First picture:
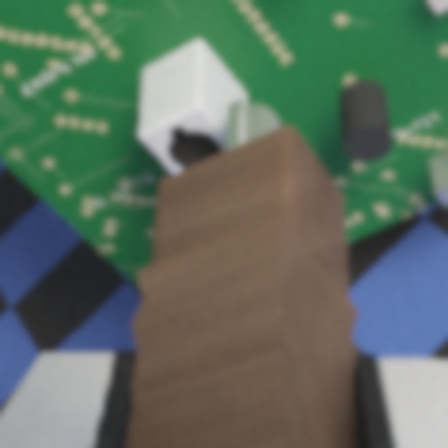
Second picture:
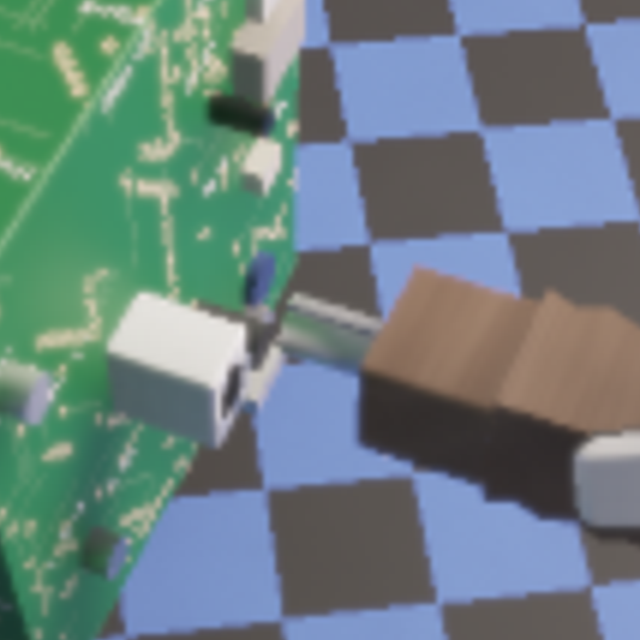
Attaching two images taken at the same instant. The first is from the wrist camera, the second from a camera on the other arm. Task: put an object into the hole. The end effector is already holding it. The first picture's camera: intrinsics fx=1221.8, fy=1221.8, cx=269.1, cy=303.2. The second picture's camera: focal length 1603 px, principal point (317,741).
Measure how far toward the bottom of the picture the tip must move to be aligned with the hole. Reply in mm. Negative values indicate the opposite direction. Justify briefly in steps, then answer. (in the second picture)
Tip at (289,324), hole at (231,389)
Gap along the axis ≈ 2.9 mm
Pushed straight in, it lands at (265,316)
Its miss has a component of 80.2 px toward the top of the picture
Scale that way ≈ 9.48 px/mm
Offset = 80.2 / 9.48 = 8.5 mm
Answer: 8.5

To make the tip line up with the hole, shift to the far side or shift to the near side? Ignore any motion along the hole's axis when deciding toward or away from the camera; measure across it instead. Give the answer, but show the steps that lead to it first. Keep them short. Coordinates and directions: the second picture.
The second picture: tip at (289,324), hole at (231,389)
The first picture: tip at (252,124), hole at (194,150)
Let g be the gap along the axis, d the offset away from the second picture's camera, and s the offset downward in the second picture
s ≈ -8.5 mm
In the second picture it looks 3.8 mm out along the axis: 0.96 g + 0.26 d + 0.01 s = 3.8
In the first picture it looks 6.6 mm across the axis (right is positive): 0.95 d - 0.32 s = 6.6
Solving: g = 2.9 mm, d = 4.1 mm
Answer: near side

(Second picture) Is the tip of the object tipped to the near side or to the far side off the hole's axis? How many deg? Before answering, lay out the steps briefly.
If it were straight, the object would be seen about 76° from end-on
It's seen about 74° from end-on
Its rear end leans 76 - 74 = 2° to the near side, so its tip points to the far side
Answer: 2° to the far side
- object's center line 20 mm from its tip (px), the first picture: (250,250)
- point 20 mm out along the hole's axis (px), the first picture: (192,275)
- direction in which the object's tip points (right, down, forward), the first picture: [0.00, -0.74, 0.67]
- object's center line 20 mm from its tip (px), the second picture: (462,380)
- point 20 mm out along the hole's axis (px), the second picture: (406,449)
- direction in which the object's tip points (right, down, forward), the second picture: [-0.92, -0.34, 0.18]
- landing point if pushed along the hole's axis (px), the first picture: (252,108)
